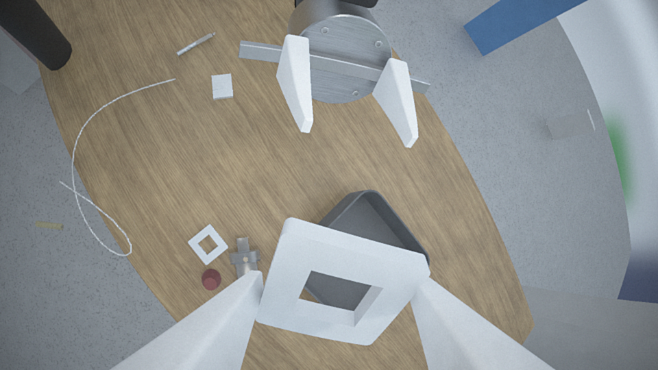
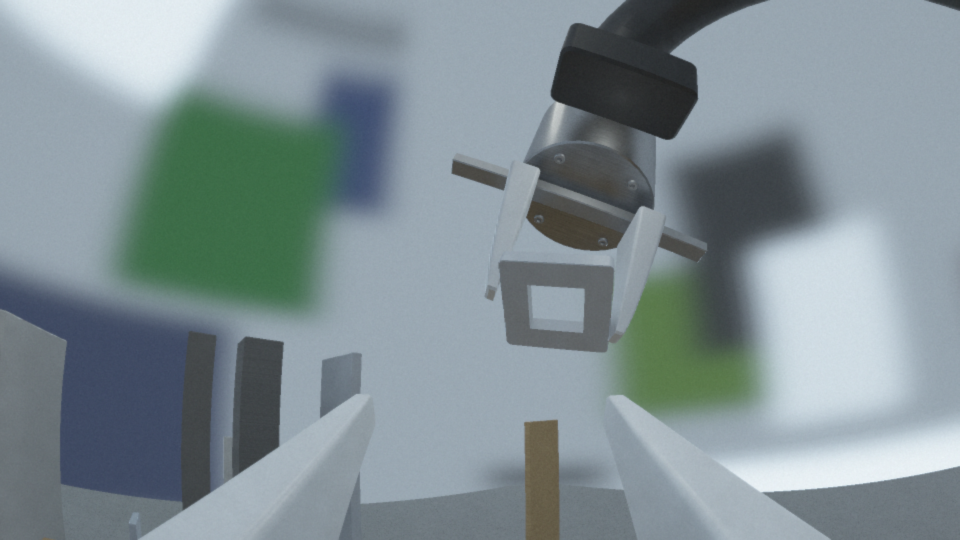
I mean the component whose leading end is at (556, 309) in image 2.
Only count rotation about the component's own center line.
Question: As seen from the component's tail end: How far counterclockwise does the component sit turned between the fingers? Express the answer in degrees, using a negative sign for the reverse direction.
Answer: -20
